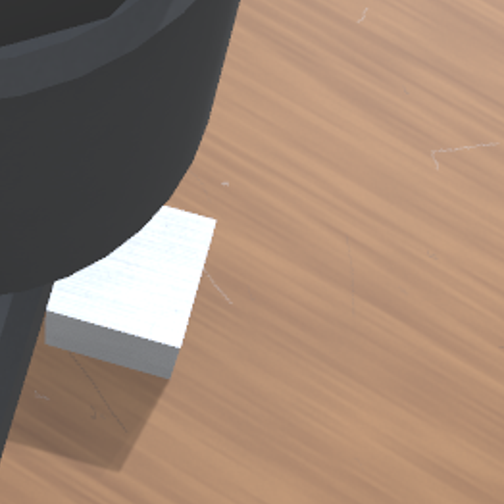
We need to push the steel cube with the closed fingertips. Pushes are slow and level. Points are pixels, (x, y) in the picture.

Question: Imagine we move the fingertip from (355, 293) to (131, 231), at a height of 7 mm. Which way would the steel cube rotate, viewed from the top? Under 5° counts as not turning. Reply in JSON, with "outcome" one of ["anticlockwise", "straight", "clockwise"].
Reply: {"outcome": "anticlockwise"}
